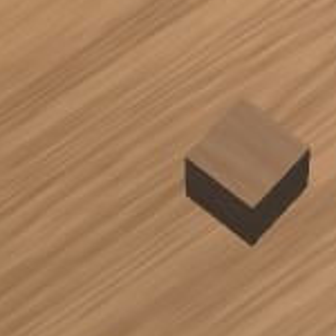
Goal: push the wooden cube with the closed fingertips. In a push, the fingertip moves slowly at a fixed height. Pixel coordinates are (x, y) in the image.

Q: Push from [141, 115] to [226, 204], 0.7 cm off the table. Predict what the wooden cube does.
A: It slides, and turns counterclockwise by about 45° (seen from above).
